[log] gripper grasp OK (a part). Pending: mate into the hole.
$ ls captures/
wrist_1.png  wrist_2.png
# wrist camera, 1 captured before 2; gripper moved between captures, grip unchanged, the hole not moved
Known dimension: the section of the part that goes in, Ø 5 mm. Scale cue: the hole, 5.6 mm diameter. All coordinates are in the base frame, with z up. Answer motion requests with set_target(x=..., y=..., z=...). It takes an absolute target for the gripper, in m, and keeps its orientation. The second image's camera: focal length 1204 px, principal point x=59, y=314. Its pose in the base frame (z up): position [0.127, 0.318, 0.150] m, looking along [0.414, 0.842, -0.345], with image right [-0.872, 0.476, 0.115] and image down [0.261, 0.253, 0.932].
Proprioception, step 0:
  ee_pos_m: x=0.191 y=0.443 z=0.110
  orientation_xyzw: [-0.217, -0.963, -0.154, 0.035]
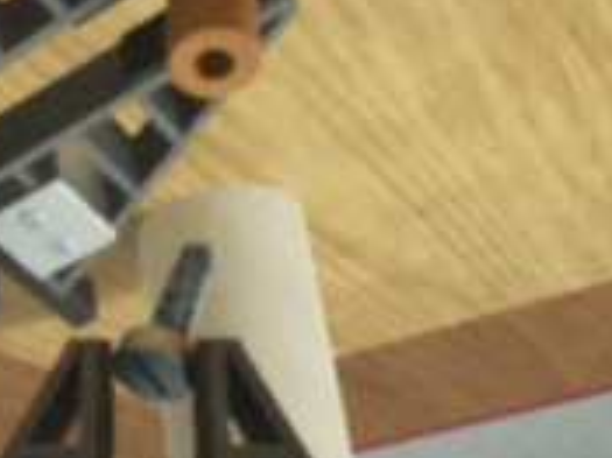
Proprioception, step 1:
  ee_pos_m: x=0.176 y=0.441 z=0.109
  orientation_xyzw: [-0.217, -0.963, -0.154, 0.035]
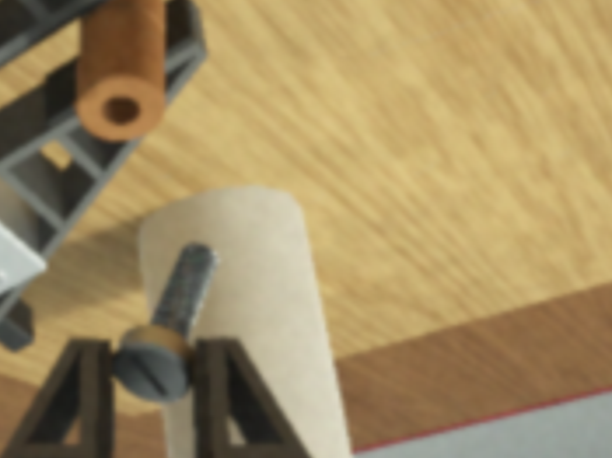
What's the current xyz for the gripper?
x=0.176 y=0.441 z=0.109

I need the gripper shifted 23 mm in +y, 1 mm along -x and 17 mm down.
set_target(x=0.175, y=0.464, z=0.092)

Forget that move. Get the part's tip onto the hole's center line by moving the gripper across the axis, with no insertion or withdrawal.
set_target(x=0.185, y=0.436, z=0.107)

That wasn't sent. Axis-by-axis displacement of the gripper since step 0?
x=-0.015 y=-0.002 z=-0.001
